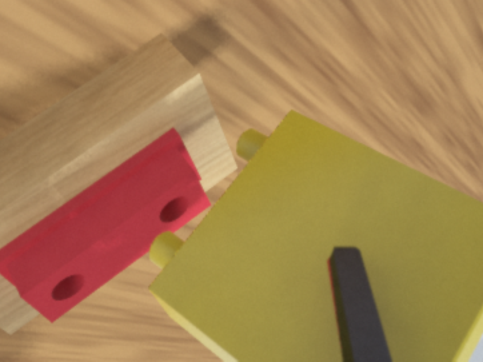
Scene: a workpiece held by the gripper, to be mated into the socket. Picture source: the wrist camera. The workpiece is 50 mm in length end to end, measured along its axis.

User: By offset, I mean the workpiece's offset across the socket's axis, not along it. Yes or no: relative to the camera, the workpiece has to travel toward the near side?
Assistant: No
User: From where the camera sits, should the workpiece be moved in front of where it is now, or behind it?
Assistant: behind
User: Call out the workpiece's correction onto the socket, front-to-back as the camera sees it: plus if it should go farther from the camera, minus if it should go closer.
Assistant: +10.1 mm
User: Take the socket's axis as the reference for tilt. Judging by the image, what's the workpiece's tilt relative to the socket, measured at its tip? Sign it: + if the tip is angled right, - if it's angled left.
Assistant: -17°
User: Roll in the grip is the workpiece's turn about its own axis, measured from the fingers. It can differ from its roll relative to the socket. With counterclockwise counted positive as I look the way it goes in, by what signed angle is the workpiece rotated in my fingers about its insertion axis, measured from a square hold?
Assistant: 12°
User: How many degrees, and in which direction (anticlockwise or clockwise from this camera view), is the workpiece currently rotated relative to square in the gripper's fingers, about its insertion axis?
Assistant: 12°, anticlockwise
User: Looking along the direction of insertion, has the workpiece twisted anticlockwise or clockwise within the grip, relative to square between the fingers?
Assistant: anticlockwise
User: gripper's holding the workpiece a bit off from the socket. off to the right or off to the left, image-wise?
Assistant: to the right
